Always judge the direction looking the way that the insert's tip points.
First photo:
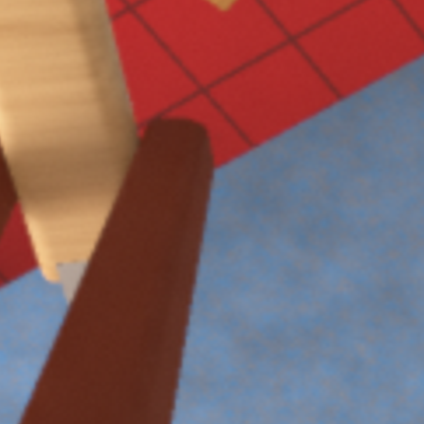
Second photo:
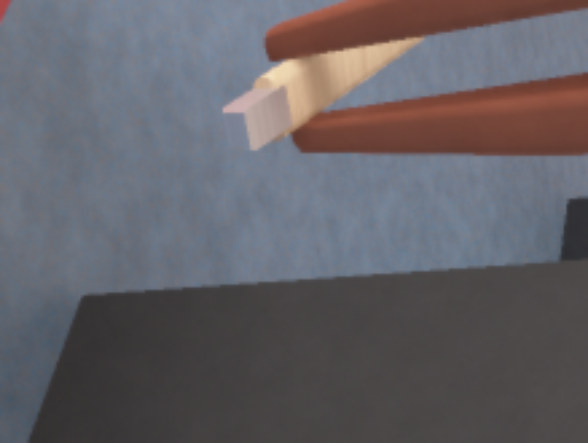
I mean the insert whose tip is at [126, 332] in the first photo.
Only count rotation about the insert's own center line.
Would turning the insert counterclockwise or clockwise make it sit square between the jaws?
clockwise

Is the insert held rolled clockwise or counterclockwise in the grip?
counterclockwise
